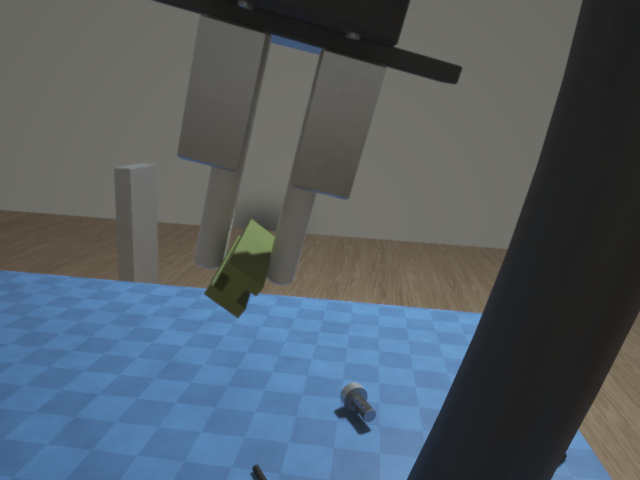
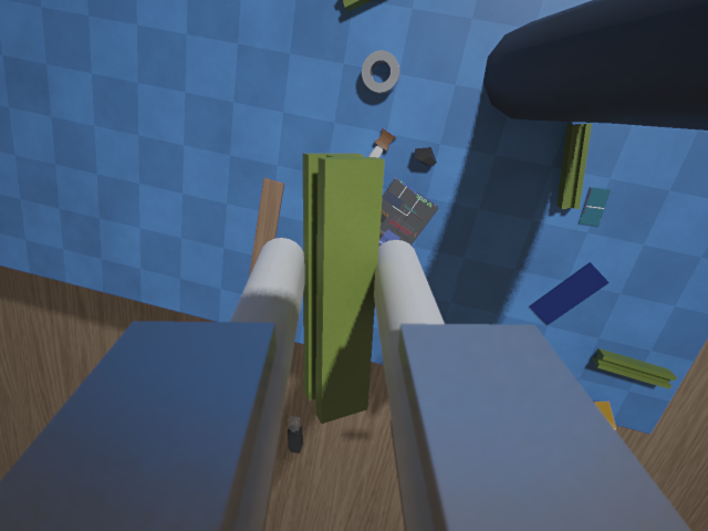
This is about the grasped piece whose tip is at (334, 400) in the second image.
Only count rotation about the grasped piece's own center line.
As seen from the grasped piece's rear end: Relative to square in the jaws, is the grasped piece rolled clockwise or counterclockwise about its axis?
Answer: Counterclockwise

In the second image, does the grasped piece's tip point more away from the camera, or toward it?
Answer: Away

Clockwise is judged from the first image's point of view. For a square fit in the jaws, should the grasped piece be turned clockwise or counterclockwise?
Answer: Counterclockwise

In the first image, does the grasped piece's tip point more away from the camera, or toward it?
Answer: Toward
